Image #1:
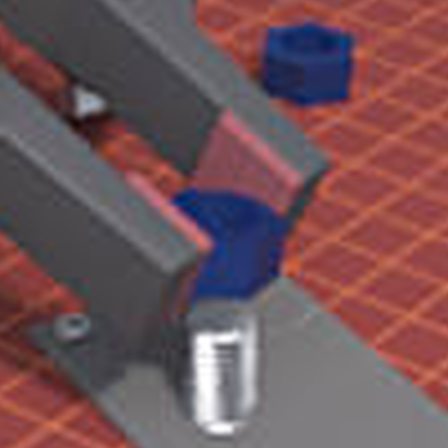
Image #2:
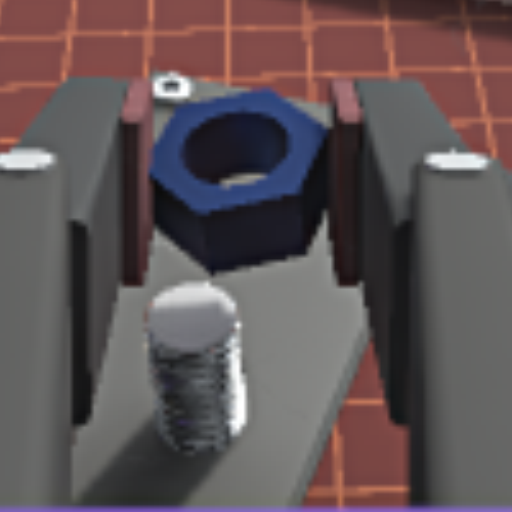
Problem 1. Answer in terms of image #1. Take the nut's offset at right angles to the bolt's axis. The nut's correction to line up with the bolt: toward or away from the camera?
Away

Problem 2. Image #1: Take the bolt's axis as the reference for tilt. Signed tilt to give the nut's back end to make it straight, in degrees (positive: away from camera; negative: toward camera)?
-4°

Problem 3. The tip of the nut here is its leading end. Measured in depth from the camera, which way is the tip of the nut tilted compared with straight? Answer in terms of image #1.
Toward the camera

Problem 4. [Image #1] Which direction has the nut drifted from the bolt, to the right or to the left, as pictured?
It has drifted to the left.

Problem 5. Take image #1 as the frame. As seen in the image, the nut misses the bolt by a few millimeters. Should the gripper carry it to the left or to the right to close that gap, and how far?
To the right, 1.2 mm

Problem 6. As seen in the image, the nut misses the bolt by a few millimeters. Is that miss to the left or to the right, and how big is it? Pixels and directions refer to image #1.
To the left, 1.2 mm
